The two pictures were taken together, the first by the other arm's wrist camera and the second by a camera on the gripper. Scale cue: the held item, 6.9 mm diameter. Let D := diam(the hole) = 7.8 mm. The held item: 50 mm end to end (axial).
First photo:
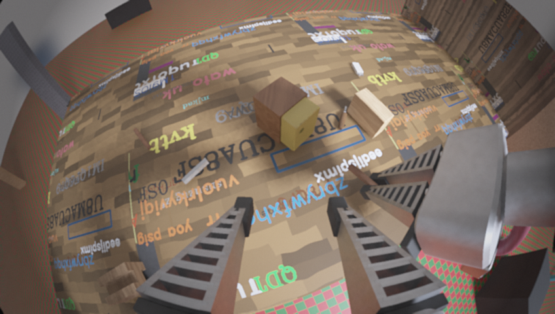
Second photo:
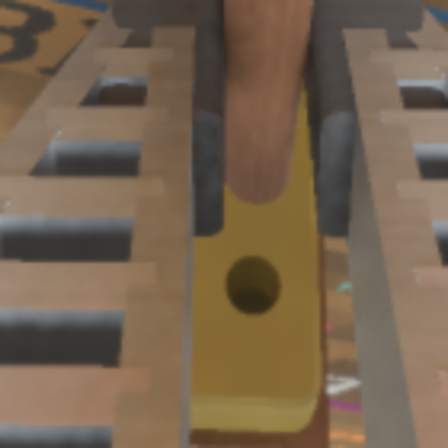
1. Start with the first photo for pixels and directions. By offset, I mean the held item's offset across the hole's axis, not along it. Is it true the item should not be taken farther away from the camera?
No
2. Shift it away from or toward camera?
Away
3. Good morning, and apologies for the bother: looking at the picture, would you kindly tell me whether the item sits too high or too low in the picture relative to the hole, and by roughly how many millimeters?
Too high, by 2.5 mm
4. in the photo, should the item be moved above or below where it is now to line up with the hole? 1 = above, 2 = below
2
